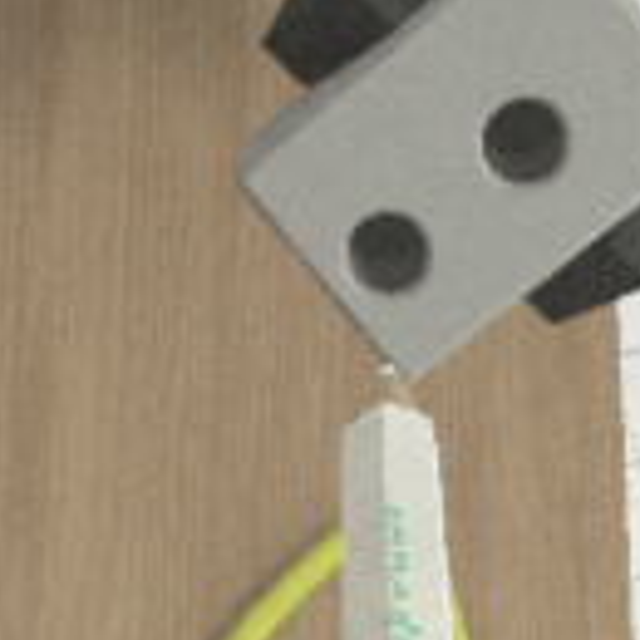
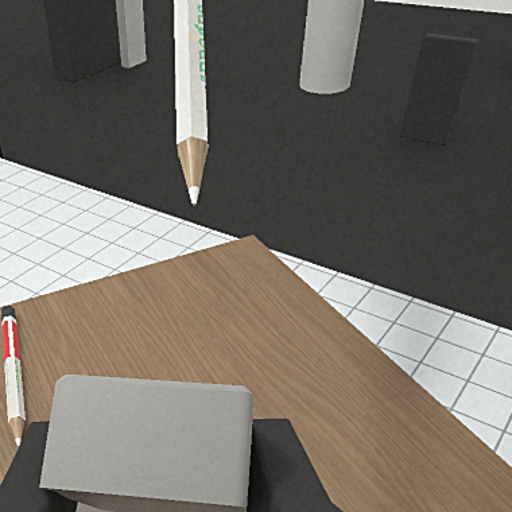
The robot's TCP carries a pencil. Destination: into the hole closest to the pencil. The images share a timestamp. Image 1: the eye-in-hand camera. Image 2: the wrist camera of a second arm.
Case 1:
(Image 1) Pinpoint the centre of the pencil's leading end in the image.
(387, 368)

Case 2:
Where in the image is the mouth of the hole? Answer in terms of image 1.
(386, 255)

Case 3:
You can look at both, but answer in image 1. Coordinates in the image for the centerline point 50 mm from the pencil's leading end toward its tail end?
(396, 600)

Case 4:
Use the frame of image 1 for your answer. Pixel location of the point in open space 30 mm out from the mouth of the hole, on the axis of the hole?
(380, 316)

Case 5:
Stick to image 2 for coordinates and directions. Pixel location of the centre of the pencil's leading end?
(194, 204)

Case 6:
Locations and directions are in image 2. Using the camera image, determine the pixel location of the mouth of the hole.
(165, 428)

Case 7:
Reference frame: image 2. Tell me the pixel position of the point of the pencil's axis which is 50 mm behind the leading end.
(190, 68)

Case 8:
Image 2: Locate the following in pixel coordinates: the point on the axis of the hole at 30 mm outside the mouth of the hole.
(176, 323)

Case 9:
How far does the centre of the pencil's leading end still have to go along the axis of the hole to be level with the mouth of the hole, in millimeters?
65.0 mm

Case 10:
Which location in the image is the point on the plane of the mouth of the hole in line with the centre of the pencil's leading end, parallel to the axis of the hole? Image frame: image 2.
(171, 426)

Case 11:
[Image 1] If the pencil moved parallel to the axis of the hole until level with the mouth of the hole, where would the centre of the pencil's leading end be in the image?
(399, 225)

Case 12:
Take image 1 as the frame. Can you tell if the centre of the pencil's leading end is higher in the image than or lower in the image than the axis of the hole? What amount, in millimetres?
Higher, 4.1 mm

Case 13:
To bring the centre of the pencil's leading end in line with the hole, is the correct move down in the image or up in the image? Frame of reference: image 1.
Down

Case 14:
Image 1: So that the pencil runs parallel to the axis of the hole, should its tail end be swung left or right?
Left

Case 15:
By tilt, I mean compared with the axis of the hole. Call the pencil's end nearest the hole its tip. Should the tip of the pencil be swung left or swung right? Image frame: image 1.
It should be swung right.

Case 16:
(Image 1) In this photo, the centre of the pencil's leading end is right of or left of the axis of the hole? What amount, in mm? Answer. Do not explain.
Right, 1.8 mm

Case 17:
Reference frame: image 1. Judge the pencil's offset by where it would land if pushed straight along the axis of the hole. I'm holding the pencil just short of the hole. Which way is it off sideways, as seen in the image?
Right.

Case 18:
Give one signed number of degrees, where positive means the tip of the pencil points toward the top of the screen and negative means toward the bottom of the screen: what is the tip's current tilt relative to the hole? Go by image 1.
7

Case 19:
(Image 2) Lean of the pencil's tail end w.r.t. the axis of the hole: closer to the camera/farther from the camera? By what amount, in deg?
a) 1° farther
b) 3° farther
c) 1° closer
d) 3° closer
b

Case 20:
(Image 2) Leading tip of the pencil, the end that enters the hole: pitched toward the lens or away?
Toward the lens
